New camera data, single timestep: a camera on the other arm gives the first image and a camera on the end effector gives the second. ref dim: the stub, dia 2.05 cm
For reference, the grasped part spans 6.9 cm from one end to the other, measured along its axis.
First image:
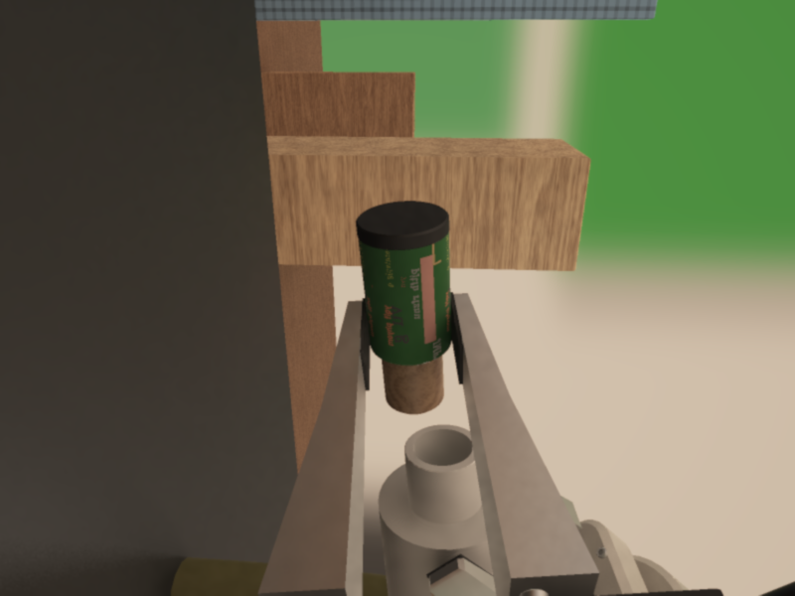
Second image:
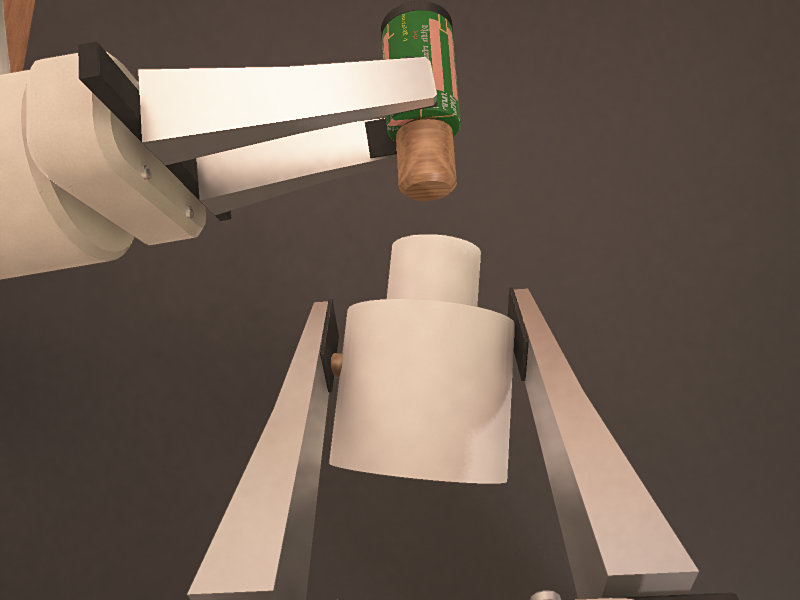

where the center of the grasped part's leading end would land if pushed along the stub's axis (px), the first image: [440, 394]
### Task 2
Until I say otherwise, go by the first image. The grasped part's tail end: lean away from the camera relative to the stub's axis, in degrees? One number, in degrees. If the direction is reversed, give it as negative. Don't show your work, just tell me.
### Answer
-9
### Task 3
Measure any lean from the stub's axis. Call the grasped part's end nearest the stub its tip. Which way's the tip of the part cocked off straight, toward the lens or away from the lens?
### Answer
Away
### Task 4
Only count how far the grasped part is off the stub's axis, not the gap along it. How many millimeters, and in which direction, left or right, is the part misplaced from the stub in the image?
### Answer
9.1 mm, right
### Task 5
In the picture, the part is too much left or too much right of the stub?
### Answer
Too much right
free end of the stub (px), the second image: [428, 191]
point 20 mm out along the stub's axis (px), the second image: [432, 245]
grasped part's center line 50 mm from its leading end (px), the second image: [423, 405]
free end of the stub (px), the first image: [414, 398]
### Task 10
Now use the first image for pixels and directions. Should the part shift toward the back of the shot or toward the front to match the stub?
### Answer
Toward the front
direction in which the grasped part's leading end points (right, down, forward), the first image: [-0.07, -0.93, -0.37]
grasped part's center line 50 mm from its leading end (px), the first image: [448, 548]
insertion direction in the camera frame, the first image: [-0.07, -0.86, -0.50]
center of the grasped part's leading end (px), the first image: [442, 446]
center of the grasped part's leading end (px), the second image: [436, 249]
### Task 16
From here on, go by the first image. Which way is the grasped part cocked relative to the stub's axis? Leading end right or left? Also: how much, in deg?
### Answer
0°
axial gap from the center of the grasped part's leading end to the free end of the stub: 2.48 cm
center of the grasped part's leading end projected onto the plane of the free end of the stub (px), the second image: [431, 179]
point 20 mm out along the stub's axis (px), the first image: [417, 440]
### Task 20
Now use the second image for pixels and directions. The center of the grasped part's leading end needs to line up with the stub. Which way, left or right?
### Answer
left
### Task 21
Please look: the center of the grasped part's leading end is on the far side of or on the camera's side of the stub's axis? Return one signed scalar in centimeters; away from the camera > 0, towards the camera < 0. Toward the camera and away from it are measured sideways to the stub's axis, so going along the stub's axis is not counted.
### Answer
-0.91
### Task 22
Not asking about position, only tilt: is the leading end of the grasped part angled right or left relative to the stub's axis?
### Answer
right
